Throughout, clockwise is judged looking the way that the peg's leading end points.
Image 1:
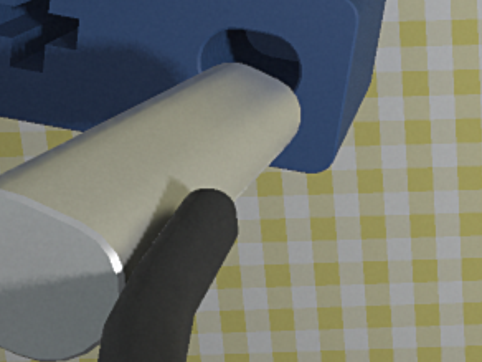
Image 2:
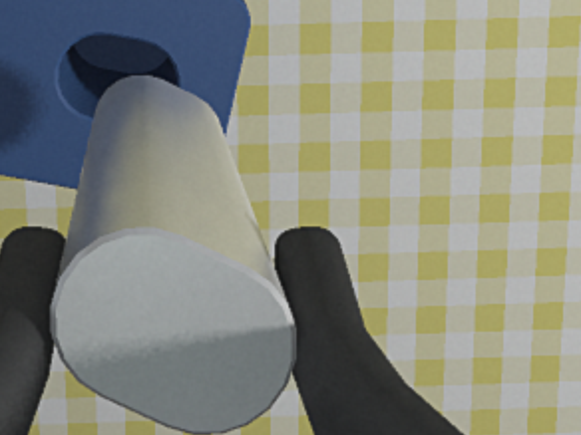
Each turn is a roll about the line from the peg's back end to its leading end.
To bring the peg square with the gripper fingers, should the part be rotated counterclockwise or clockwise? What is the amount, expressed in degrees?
Counterclockwise, 26°

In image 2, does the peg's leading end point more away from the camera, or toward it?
Away
